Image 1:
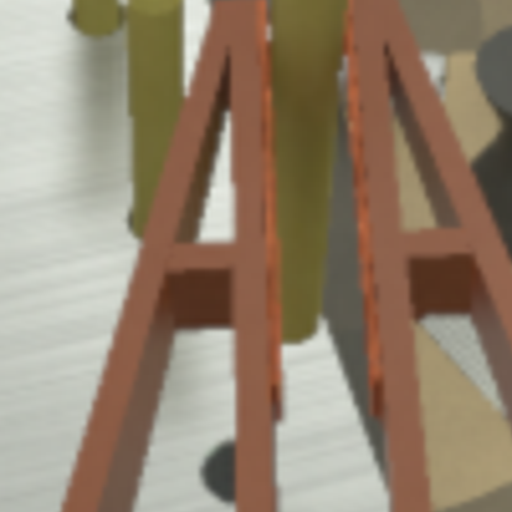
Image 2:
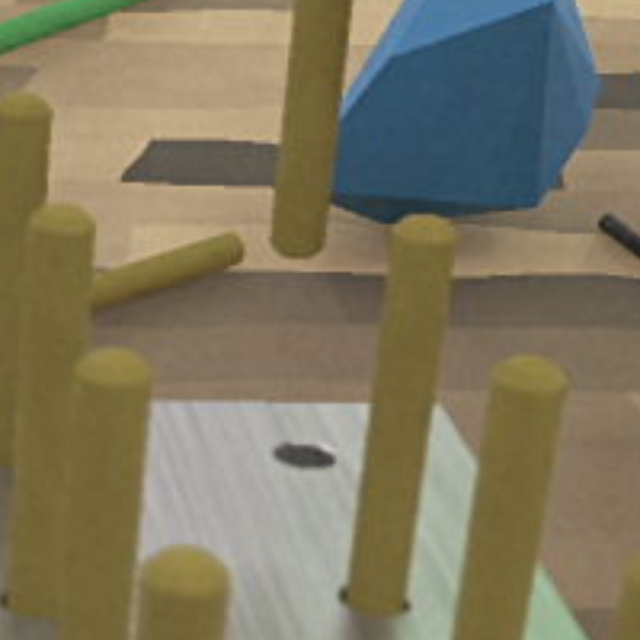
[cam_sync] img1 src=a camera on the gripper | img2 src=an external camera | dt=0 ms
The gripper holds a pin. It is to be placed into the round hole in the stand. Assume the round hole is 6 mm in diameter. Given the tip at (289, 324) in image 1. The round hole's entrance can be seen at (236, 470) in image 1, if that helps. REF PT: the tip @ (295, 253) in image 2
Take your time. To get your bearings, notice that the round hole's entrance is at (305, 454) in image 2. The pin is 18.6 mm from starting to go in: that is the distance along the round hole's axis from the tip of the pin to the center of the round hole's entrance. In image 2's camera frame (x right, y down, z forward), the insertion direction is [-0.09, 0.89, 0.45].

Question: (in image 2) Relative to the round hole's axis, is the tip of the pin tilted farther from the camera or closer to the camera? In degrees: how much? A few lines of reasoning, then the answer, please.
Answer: Tip at (295, 253)
20 mm back along its center line: (319, 44)
If it were straight, that would be at (319, 44)
The difference has a component of 0.0 px closer to the camera
At about 2.91 px/mm, that's 0.0 / 2.91 = 0.0 mm
Its rear end leans asin(0.0 / 20) = 0° that way
So: 0 deg

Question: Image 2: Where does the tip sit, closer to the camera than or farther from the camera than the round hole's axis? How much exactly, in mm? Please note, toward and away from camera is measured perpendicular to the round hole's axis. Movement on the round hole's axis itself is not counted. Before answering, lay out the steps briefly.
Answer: Image 2: tip at (295, 253), round hole at (305, 454)
Image 1: tip at (289, 324), round hole at (236, 470)
Let g be the gap along the axis, d the offset away from image 2's camera, and s the offset to the right in image 2
s ≈ -3.1 mm
In image 2 it looks 18.6 mm out along the axis: 0.91 g + 0.41 d = 18.6
In image 1 it looks 4.1 mm across the axis (right is positive): 1.0 d + 0.05 s = 4.1
Solving: g = 18.5 mm, d = 4.3 mm
So: 4.3 mm farther
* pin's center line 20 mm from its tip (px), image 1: (298, 178)
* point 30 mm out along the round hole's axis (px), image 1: (242, 276)
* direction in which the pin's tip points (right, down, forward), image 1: [-0.04, 0.72, 0.69]
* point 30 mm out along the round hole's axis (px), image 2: (340, 153)
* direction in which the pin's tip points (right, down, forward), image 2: [-0.09, 0.89, 0.45]
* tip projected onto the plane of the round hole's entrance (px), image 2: (275, 433)
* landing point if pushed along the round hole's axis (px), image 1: (282, 439)

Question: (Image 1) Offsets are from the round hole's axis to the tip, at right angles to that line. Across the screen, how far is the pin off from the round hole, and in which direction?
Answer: 4.0 mm to the right

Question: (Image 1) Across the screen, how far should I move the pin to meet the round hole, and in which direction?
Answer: 4.0 mm to the left
